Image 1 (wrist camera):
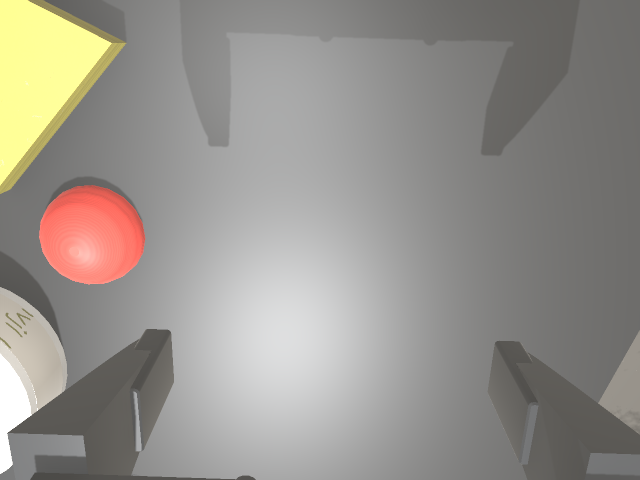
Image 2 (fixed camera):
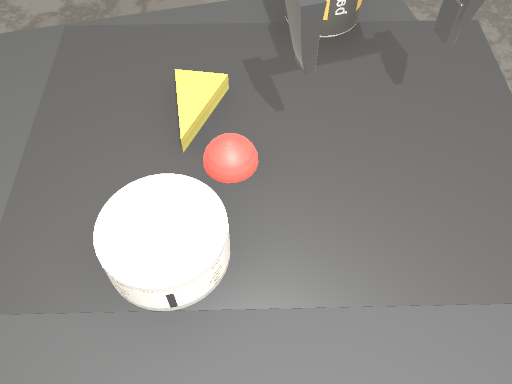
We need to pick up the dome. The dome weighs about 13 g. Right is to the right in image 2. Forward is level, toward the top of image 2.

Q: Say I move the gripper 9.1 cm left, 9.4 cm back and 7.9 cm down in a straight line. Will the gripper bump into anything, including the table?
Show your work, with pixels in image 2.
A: Path of the gripper's tip: [376, 50] to [240, 231]
Height above the table: 8.8 cm to 0.9 cm
After 10.3 cm, a finger hits the can at [219, 201].
Answer: Yes.
